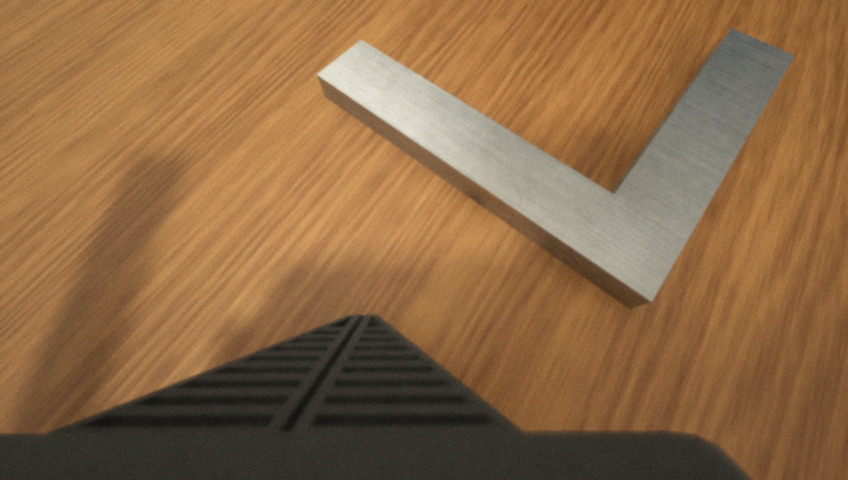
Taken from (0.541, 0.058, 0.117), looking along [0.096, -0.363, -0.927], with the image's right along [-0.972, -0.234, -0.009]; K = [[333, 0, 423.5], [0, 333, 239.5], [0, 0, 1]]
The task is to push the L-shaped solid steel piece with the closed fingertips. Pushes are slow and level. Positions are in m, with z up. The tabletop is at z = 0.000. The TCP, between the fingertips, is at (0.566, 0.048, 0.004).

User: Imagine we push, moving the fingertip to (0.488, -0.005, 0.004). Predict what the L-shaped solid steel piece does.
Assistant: It slides, and turns counterclockwise by about 15° (seen from above).

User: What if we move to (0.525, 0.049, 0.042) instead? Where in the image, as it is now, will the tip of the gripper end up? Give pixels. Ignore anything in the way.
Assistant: (511, 346)

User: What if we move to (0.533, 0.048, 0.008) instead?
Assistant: (460, 346)

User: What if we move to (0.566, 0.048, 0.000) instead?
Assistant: (363, 325)
